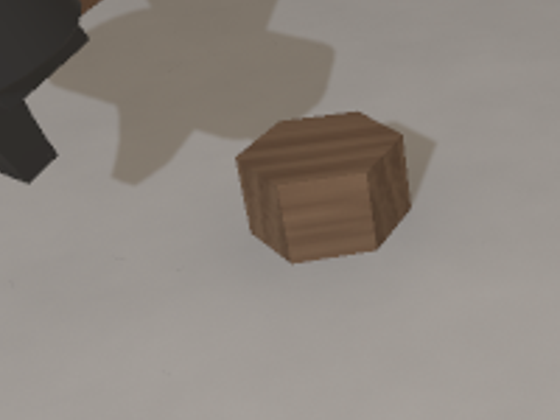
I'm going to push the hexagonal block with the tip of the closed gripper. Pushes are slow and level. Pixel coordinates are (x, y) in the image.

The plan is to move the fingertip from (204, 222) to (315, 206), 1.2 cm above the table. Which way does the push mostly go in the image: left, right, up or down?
right

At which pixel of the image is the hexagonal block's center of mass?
(326, 183)

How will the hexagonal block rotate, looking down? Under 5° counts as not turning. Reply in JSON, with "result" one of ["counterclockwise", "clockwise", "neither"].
{"result": "counterclockwise"}
